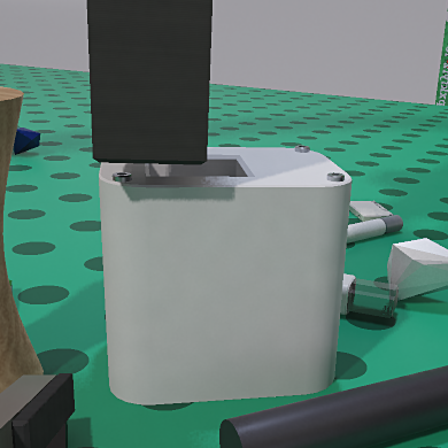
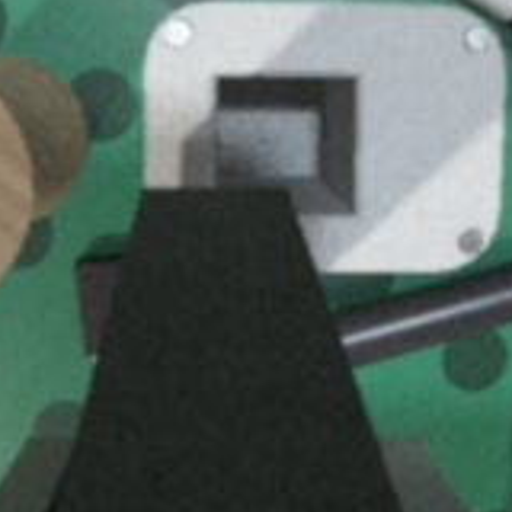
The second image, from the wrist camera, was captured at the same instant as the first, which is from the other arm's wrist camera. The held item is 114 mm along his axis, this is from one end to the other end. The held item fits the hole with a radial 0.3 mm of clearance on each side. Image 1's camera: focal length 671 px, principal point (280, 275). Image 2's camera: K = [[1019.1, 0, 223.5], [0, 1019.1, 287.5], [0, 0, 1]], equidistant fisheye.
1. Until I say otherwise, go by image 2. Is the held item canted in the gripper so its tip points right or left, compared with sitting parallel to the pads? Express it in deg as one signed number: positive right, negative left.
-1
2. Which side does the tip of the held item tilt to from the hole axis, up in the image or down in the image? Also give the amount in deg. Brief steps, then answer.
Tip at (214, 255)
50 mm back along its center line: (218, 373)
If it were straight, that would be at (210, 344)
The difference has a component of 28.8 px down in the image
At about 8.04 px/mm, that's 28.8 / 8.04 = 3.6 mm
Its back end leans asin(3.6 / 50) = 4° that way, so its tip points up in the image
Final answer: 4 deg up
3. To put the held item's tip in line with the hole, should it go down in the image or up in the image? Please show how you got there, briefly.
Tip at (214, 255), hole at (286, 147)
Gap along the axis ≈ 7.0 mm
Pushed straight in, it lands at (214, 246)
Its miss has a component of 99.8 px down in the image
Scale that way ≈ 5.8 px/mm
Offset = 99.8 / 5.8 = 17.2 mm
Final answer: Up
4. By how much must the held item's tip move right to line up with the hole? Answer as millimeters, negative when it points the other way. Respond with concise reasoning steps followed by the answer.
Tip at (214, 255), hole at (286, 147)
Gap along the axis ≈ 7.0 mm
Pushed straight in, it lands at (214, 246)
Its miss has a component of 71.0 px left
Scale that way ≈ 5.87 px/mm
Offset = 71.0 / 5.87 = 12.1 mm
Final answer: 12.1
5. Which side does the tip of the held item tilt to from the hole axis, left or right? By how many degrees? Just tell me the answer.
1 deg left
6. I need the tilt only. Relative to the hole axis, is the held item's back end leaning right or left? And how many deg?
1 deg right
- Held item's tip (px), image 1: (149, 150)
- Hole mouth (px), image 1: (196, 164)
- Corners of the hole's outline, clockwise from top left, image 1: (147, 154), (236, 155), (250, 175), (150, 175)
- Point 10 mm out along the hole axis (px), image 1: (196, 125)
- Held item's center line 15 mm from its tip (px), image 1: (149, 82)
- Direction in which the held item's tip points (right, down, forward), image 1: [-0.08, 0.90, 0.42]
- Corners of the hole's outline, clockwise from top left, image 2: (215, 76), (358, 77), (355, 217), (215, 216)
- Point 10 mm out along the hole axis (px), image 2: (290, 153)
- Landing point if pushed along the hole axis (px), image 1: (150, 180)
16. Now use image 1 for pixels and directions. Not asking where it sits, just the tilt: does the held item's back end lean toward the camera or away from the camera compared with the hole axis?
Toward
